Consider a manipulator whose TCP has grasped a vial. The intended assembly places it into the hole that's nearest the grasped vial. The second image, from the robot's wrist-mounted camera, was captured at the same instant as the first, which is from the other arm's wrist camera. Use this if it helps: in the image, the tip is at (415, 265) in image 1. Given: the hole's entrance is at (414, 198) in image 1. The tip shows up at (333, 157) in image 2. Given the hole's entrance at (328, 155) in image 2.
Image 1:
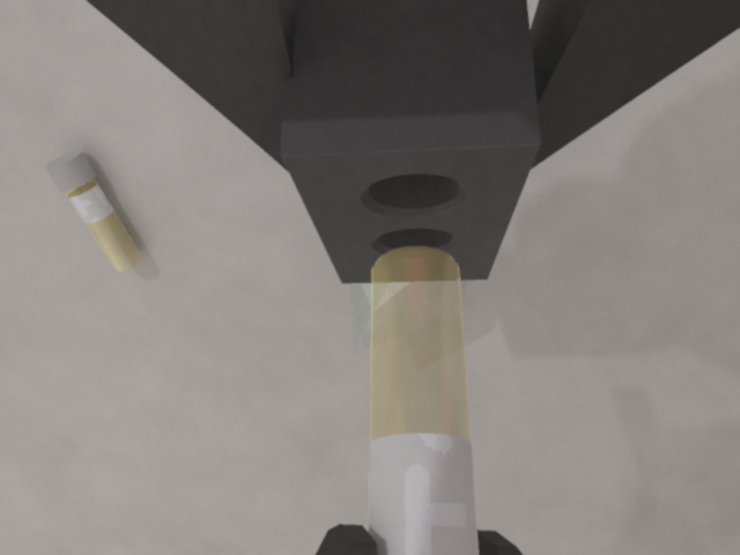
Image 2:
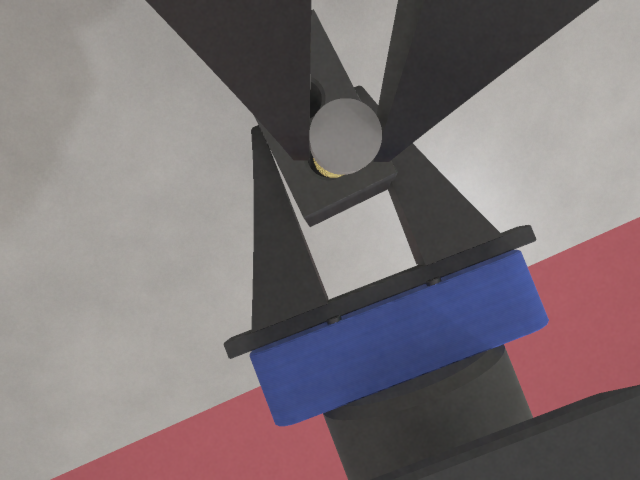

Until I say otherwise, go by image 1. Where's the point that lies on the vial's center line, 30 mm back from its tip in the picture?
(421, 500)

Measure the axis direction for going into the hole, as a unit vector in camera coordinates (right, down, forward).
[-0.01, -0.96, 0.28]

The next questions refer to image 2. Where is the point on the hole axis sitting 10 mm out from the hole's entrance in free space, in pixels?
(327, 146)

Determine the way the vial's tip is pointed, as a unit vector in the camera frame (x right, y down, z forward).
[-0.02, -0.07, 1.00]

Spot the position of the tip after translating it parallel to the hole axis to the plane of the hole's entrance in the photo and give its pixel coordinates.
(335, 166)

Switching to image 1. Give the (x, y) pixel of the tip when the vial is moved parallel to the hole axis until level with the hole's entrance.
(412, 185)

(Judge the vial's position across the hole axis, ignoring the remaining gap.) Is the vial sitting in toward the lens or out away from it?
in

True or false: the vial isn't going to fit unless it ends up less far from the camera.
False

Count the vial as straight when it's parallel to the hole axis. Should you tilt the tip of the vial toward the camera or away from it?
toward

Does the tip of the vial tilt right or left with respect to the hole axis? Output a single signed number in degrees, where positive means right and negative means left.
0

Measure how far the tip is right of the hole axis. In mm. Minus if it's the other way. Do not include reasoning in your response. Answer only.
-0.2
